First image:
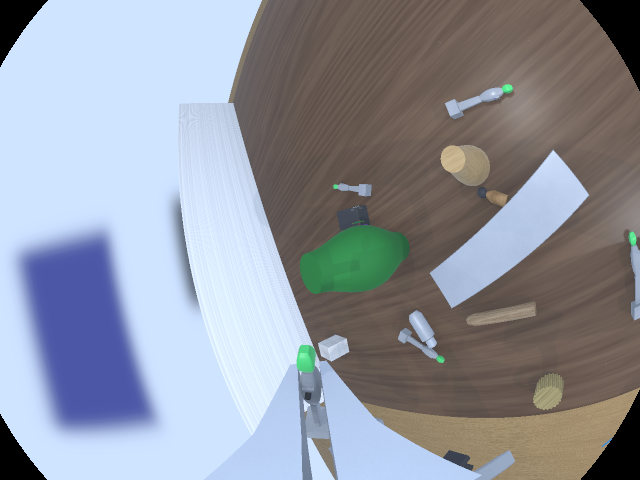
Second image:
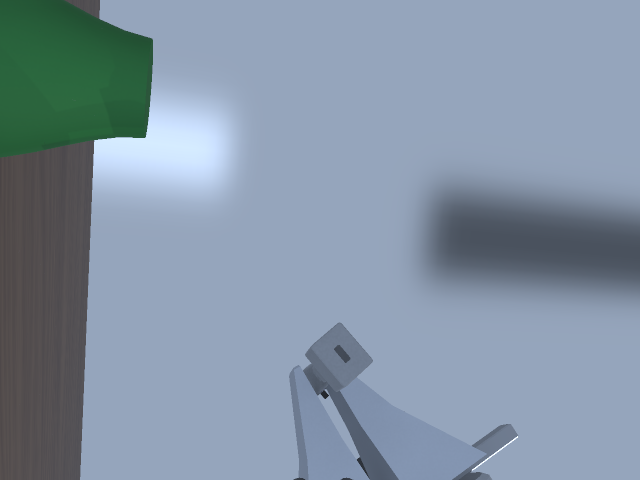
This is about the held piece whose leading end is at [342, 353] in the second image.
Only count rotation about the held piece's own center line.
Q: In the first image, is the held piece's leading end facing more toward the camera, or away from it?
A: away
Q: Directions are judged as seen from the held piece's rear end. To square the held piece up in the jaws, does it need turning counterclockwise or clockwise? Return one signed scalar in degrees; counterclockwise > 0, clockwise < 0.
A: 11
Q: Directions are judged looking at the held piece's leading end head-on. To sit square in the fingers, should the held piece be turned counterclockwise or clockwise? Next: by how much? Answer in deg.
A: 11° clockwise
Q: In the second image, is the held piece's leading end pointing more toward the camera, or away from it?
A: toward
